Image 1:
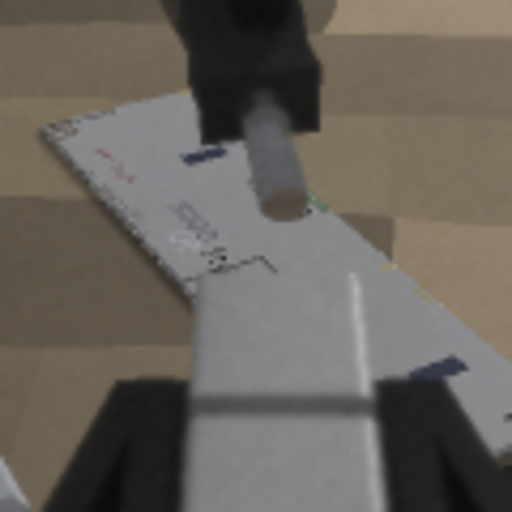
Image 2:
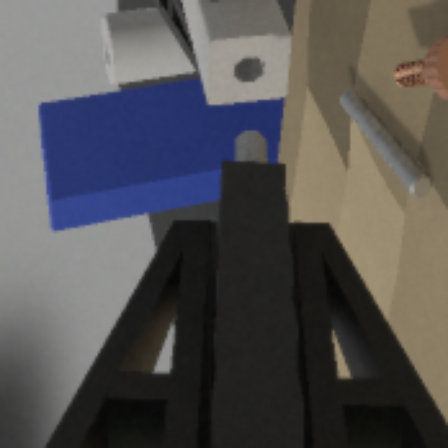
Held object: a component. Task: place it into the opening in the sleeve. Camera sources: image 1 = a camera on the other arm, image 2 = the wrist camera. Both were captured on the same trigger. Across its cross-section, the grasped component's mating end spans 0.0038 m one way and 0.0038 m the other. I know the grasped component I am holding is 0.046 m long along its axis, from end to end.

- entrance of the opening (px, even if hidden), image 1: (278, 344)
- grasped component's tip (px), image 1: (285, 204)
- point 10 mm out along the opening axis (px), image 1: (276, 256)
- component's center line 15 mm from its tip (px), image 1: (252, 75)
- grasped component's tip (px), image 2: (251, 143)
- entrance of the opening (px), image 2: (249, 69)
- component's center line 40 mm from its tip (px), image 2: (254, 433)
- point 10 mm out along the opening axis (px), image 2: (266, 120)
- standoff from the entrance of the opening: 12.8 mm
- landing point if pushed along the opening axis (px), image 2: (230, 75)
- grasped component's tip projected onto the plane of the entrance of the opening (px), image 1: (288, 311)
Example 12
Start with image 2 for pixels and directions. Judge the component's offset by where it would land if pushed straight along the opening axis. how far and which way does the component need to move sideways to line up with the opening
2.7 mm right
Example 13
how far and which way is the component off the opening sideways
2.7 mm left
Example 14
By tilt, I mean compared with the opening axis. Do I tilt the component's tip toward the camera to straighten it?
Yes.
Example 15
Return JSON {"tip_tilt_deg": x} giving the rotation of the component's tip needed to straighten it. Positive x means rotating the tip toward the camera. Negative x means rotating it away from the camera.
{"tip_tilt_deg": 13}
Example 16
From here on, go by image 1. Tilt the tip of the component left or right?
Left
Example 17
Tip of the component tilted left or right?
Right
